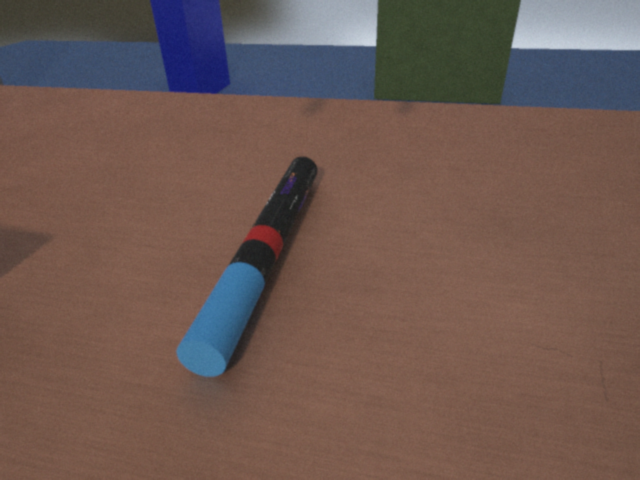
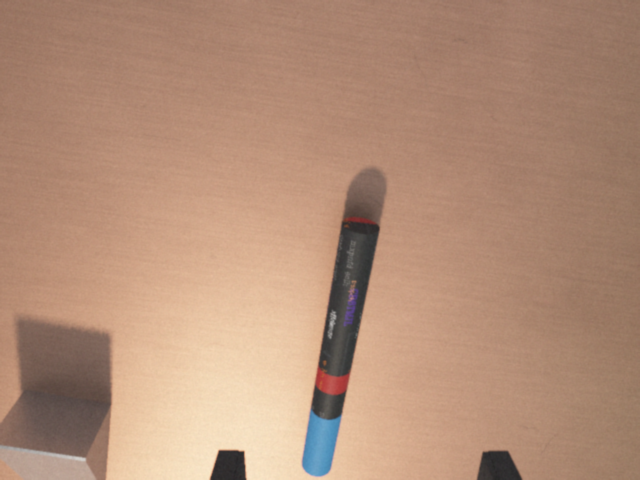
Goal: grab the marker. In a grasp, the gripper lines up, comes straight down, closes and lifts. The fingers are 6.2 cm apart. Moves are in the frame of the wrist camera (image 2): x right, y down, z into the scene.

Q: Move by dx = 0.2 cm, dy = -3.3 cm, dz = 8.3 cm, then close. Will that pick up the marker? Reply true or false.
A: false

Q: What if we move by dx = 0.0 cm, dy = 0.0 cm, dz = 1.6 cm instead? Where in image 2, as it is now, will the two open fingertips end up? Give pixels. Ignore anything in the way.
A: (253, 442) and (462, 443)

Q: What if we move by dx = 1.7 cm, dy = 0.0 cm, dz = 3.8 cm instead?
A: (312, 416) and (494, 417)

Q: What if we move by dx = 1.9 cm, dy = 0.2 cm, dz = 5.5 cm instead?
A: (317, 407) and (484, 408)
